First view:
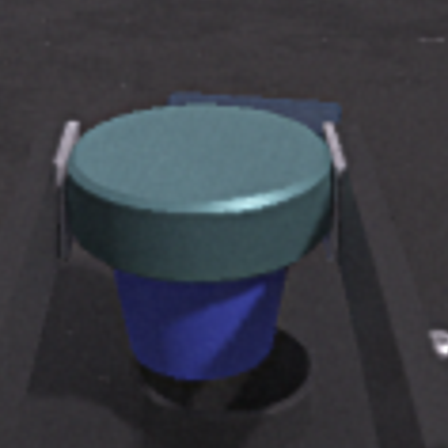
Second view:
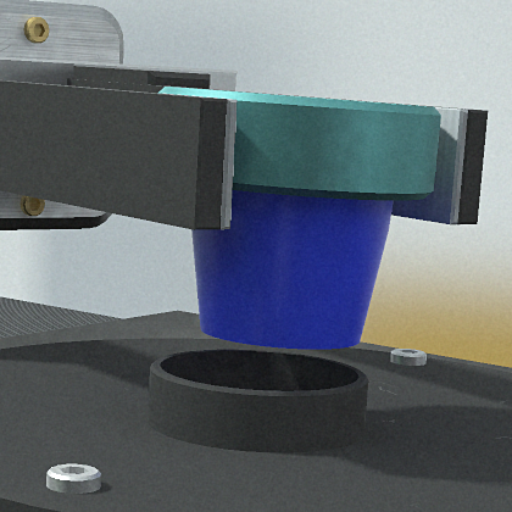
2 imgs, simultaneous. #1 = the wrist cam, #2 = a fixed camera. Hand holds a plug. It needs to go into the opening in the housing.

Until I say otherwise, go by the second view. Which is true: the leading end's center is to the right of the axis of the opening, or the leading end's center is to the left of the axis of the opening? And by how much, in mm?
right, 2.6 mm

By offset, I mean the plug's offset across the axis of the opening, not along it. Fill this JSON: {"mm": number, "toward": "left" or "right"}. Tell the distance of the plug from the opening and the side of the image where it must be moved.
{"mm": 2.6, "toward": "left"}

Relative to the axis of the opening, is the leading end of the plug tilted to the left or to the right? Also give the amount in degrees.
left, 1°

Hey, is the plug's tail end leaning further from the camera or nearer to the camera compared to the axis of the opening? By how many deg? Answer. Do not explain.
further, 1°

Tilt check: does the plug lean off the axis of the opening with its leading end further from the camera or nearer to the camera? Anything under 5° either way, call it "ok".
ok

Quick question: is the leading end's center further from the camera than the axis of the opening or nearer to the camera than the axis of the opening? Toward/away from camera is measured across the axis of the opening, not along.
further

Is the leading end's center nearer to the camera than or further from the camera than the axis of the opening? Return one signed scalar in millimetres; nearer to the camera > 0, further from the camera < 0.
-2.8
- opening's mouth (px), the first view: (224, 361)
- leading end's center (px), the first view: (201, 339)
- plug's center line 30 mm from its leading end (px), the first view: (199, 165)
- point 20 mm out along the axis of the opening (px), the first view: (227, 252)
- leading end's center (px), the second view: (280, 334)
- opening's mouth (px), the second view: (259, 369)
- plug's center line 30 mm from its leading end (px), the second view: (297, 117)
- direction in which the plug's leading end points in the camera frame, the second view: [-0.07, 0.97, 0.23]
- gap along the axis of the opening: 4.6 mm
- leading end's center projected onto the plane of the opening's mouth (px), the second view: (278, 366)
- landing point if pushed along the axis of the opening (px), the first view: (201, 363)
